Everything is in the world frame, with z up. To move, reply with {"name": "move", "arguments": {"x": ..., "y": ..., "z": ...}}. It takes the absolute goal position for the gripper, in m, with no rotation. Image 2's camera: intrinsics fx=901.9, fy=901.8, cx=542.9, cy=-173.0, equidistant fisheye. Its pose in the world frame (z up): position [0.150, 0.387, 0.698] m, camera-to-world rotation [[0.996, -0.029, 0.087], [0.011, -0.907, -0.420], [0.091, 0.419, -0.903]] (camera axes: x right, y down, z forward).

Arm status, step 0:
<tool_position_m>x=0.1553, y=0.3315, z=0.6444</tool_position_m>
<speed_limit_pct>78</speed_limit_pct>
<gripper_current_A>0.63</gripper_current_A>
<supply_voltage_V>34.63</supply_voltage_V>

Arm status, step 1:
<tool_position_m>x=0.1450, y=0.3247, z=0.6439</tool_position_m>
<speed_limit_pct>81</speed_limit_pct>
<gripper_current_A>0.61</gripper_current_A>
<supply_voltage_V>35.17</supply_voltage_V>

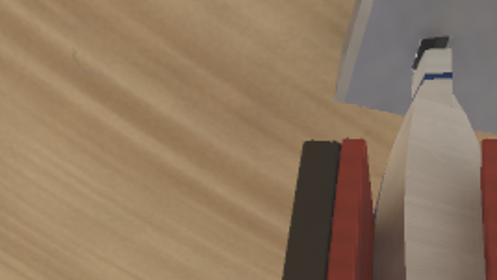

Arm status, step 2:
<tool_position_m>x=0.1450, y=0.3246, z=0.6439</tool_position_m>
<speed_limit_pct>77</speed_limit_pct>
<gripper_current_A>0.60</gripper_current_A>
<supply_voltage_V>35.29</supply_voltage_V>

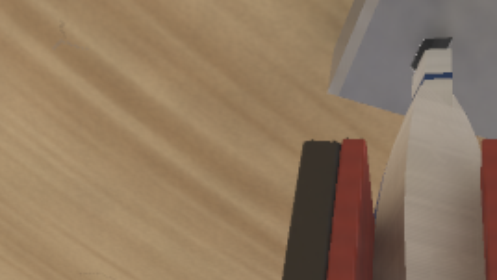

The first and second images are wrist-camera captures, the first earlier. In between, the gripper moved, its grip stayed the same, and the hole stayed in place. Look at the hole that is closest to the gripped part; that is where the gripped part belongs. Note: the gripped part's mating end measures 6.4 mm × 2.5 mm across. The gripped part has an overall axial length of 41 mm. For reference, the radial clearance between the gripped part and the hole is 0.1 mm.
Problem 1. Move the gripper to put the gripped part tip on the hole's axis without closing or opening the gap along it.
{"name": "move", "arguments": {"x": 0.1449, "y": 0.3246, "z": 0.6439}}

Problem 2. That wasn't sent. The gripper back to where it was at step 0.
{"name": "move", "arguments": {"x": 0.1553, "y": 0.3315, "z": 0.6444}}
